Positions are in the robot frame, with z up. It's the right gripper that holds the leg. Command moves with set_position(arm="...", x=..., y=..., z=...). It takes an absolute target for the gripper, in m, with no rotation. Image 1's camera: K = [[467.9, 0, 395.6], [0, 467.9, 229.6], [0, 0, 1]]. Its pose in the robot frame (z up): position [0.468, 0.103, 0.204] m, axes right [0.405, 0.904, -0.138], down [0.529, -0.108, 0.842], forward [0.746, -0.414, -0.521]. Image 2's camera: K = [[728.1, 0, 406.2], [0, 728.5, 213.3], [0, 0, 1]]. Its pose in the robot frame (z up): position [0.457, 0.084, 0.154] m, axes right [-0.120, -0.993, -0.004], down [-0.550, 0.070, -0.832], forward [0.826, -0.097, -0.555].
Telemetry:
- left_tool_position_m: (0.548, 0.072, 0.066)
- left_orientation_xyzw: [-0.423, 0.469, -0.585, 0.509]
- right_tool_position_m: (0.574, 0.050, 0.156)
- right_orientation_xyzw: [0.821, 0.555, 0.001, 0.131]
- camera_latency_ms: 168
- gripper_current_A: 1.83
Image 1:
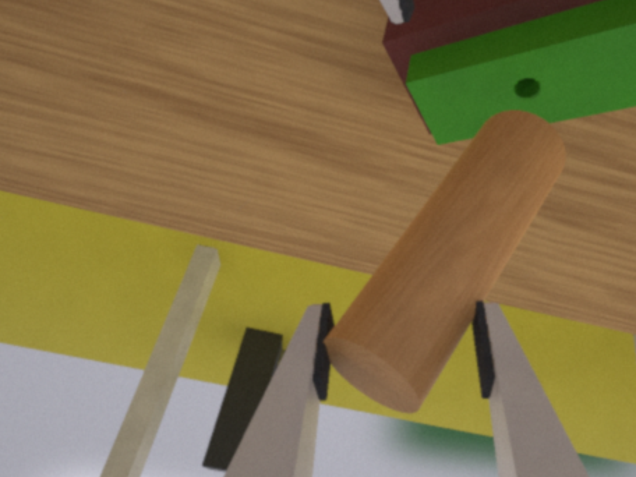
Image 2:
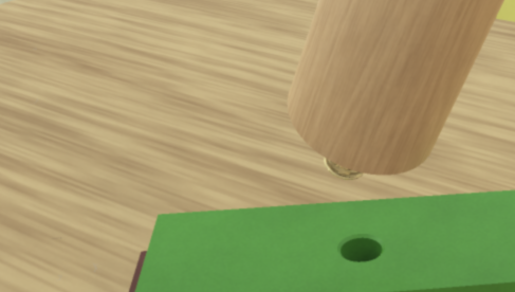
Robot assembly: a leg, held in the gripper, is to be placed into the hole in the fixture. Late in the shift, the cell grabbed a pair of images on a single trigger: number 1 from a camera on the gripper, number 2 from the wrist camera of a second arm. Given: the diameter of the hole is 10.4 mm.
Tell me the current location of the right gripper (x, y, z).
(0.574, 0.050, 0.156)
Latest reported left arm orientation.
[-0.423, 0.469, -0.585, 0.509]
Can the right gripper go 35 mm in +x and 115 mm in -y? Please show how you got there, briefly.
Now at (0.574, 0.050, 0.156)
Move by (0.035, -0.115, 0.000)
x: 0.574 + 0.035 = 0.609
y: 0.050 - 0.115 = -0.065
z: 0.156 + 0.000 = 0.156
=> set_position(arm="right", x=0.609, y=-0.065, z=0.156)
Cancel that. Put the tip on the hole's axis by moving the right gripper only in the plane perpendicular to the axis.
set_position(arm="right", x=0.576, y=0.047, z=0.156)
